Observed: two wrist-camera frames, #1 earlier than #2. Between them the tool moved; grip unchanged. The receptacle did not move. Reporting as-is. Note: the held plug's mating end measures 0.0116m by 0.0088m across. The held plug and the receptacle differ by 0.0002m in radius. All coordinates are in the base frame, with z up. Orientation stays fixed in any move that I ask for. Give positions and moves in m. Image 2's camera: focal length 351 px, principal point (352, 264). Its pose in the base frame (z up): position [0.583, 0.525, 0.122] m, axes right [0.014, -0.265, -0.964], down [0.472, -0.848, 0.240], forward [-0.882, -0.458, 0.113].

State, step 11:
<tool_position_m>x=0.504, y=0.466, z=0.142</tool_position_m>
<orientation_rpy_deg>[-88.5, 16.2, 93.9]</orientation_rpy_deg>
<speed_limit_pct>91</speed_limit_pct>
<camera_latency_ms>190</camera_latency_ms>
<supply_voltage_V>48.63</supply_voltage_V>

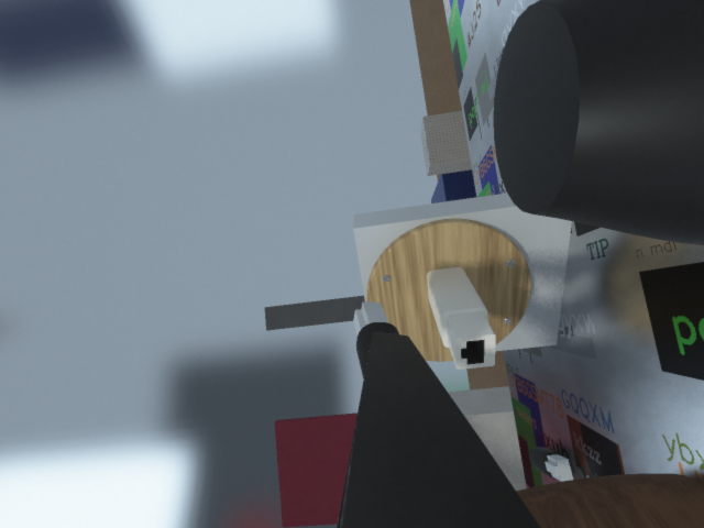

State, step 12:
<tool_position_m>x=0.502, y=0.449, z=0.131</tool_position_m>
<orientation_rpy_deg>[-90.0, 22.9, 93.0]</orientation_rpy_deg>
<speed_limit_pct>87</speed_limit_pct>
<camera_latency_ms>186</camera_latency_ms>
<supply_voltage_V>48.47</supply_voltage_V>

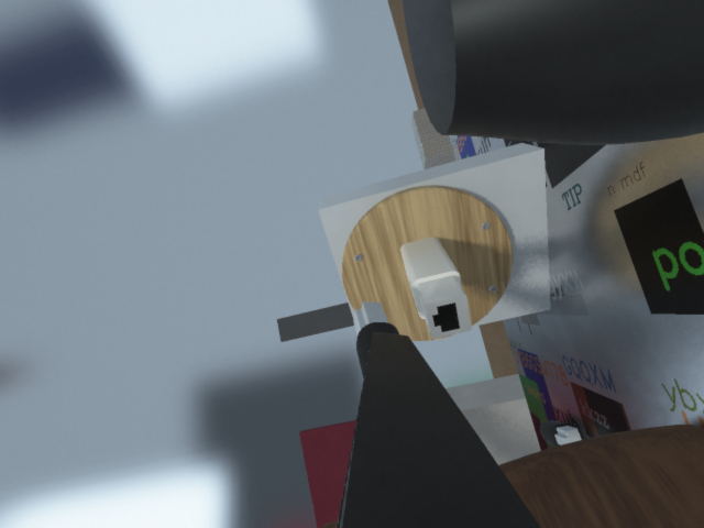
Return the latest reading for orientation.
[-90.0, 22.9, 93.0]
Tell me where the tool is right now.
x=0.502, y=0.449, z=0.131
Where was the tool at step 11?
x=0.504, y=0.466, z=0.142
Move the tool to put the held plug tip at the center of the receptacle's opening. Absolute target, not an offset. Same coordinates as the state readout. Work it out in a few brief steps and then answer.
Now at x=0.502, y=0.449, z=0.131
Move by x=0.000, y=-0.009, z=-0.028
x: 0.502 + 0.000 = 0.502
y: 0.449 - 0.009 = 0.440
z: 0.131 - 0.028 = 0.103
So: x=0.502, y=0.440, z=0.103
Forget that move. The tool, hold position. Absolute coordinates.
x=0.502, y=0.449, z=0.131
